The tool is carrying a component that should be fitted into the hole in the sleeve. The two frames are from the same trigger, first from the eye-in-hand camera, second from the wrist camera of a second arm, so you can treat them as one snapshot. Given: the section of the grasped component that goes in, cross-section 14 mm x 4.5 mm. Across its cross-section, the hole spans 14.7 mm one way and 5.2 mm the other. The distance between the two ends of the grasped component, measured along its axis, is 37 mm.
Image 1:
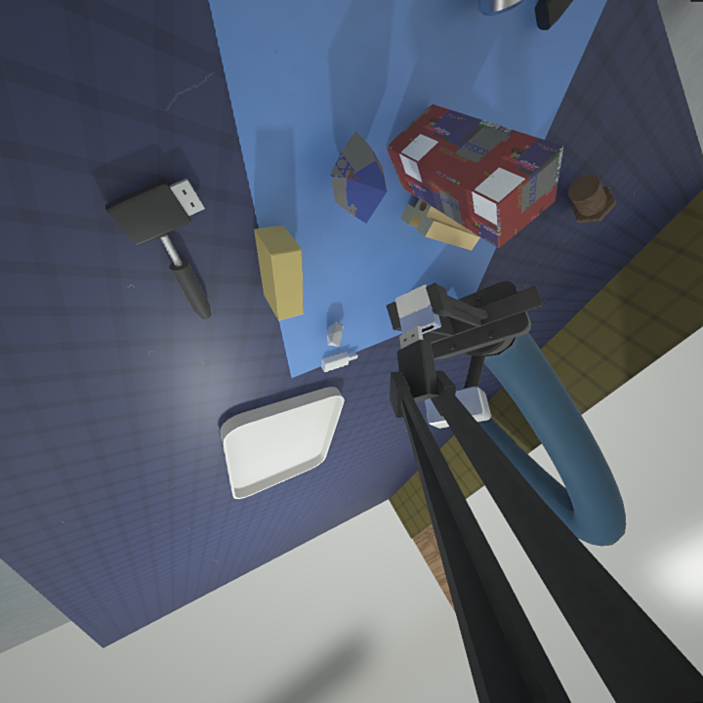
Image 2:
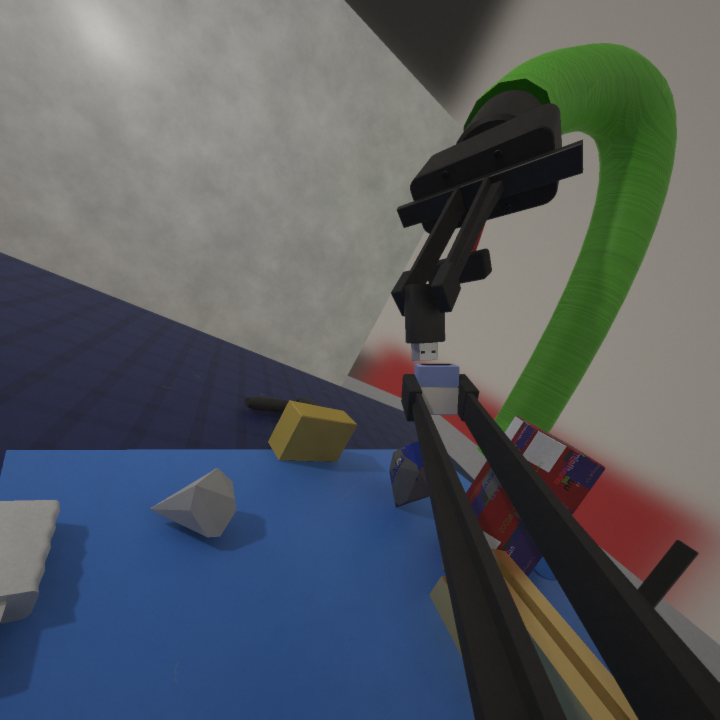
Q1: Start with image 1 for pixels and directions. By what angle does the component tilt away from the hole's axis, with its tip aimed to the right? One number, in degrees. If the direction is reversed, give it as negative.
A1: 4
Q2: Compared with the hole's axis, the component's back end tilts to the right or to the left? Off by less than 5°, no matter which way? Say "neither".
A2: neither
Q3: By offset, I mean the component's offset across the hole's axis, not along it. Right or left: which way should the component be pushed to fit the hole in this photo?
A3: It should be pushed to the right.
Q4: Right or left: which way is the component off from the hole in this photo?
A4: It's off to the left.
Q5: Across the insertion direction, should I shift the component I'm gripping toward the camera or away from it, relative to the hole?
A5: I should shift it away from the camera.
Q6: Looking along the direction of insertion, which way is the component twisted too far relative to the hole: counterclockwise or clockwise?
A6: counterclockwise
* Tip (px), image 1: [411, 331]
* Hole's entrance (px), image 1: [421, 330]
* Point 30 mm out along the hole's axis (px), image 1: [433, 382]
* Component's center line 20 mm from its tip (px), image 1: [415, 366]
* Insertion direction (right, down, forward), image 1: [-0.12, -0.93, 0.35]
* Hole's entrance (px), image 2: [436, 364]
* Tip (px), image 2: [426, 360]
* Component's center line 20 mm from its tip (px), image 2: [424, 320]
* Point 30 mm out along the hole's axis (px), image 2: [439, 301]
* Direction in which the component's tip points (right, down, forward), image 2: [0.05, 1.00, 0.08]
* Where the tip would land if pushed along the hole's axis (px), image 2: [425, 362]
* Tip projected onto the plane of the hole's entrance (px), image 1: [410, 329]
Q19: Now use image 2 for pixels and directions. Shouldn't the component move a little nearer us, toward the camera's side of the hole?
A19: Yes
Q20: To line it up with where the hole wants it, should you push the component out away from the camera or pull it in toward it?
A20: Pull in
